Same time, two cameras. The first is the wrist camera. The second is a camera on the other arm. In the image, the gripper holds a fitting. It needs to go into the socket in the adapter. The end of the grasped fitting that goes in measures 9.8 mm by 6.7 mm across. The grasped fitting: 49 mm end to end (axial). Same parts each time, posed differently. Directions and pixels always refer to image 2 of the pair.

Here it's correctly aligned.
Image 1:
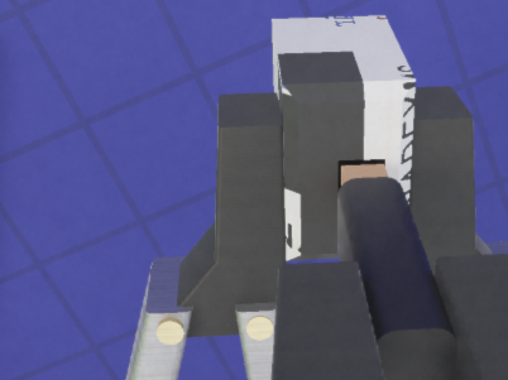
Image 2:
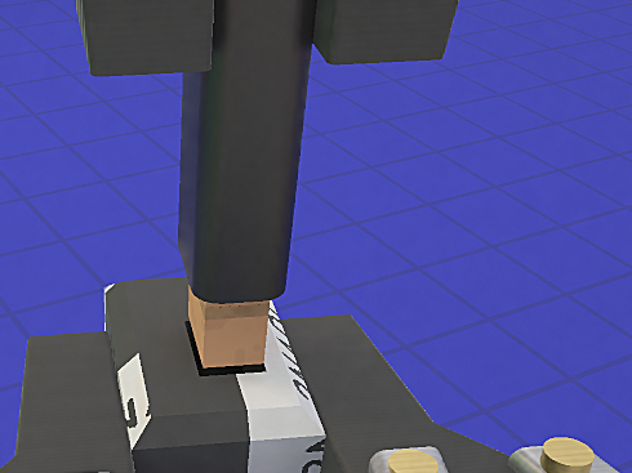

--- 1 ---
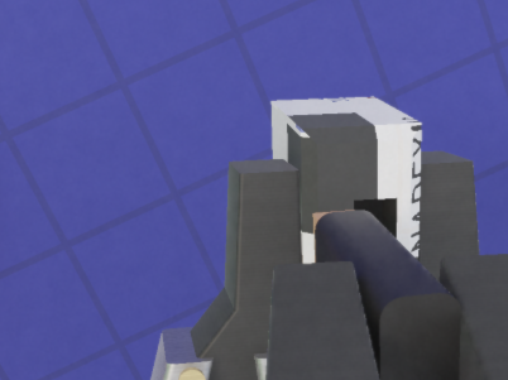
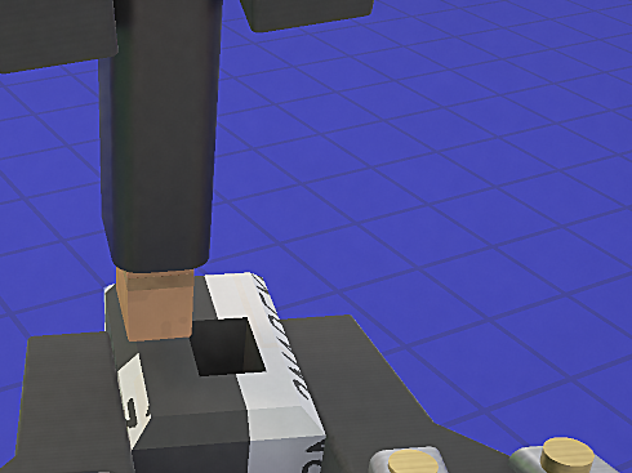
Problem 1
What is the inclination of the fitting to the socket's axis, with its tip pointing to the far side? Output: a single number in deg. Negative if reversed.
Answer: 0
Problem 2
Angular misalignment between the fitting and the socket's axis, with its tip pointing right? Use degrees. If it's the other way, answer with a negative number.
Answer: 0
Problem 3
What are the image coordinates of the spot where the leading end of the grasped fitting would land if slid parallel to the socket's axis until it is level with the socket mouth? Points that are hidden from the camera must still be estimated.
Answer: (152, 350)
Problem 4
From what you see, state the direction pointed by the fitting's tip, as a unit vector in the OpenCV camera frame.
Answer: [0.01, 0.78, 0.62]

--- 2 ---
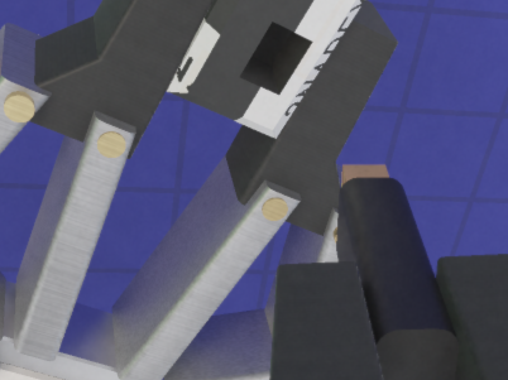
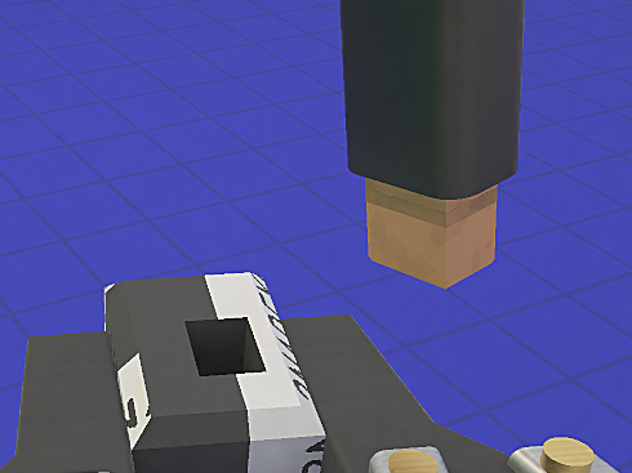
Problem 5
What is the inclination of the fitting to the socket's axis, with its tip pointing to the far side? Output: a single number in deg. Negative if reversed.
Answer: -3
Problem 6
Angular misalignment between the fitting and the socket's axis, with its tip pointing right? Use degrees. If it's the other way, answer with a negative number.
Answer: 10
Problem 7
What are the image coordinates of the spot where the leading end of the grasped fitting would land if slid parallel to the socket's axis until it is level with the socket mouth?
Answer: (405, 377)
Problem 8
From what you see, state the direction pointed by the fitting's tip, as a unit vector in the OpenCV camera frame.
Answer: [0.17, 0.82, 0.55]

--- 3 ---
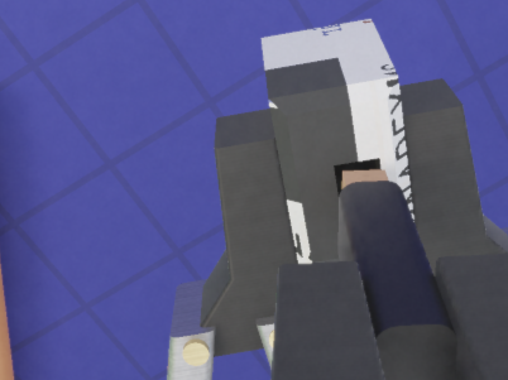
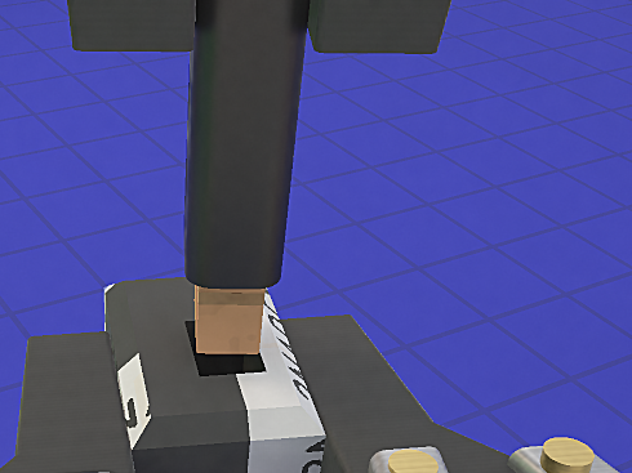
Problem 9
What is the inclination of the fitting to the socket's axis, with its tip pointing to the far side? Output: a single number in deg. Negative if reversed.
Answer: 0
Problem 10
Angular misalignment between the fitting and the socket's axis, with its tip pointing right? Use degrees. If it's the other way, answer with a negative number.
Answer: 0
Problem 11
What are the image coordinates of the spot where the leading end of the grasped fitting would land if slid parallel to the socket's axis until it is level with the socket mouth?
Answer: (224, 345)
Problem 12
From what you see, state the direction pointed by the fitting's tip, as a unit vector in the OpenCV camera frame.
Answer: [0.01, 0.78, 0.62]

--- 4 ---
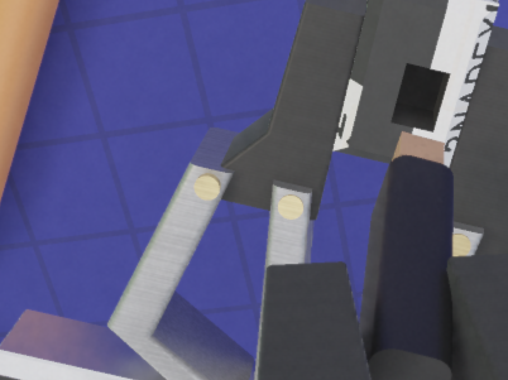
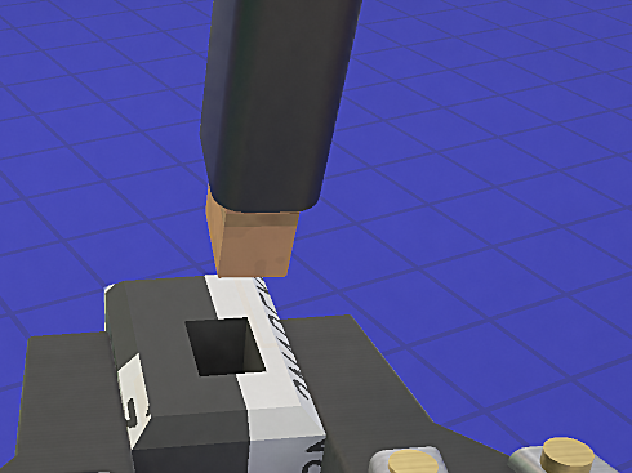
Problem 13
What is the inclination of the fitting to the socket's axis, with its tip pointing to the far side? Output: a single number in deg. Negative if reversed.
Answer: 9
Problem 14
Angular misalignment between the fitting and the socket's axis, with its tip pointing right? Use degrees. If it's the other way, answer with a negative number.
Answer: -3
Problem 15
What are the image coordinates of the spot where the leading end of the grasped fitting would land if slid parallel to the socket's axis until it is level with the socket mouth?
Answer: (234, 369)
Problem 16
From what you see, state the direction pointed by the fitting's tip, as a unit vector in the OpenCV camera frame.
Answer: [-0.03, 0.67, 0.74]

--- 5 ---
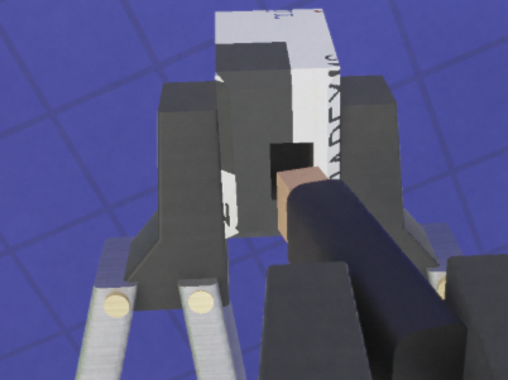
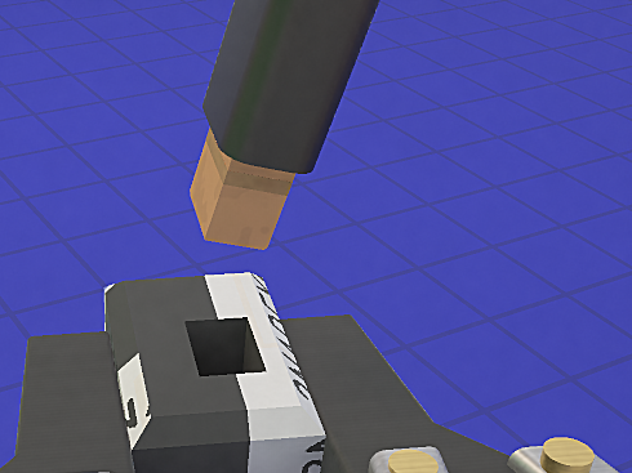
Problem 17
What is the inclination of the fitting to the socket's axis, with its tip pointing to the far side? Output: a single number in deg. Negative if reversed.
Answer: -3
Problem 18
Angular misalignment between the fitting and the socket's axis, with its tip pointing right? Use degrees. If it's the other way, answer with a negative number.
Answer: -14
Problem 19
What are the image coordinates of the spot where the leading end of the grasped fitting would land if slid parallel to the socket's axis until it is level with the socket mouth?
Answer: (219, 333)
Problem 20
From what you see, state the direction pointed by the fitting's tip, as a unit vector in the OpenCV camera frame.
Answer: [-0.24, 0.77, 0.59]
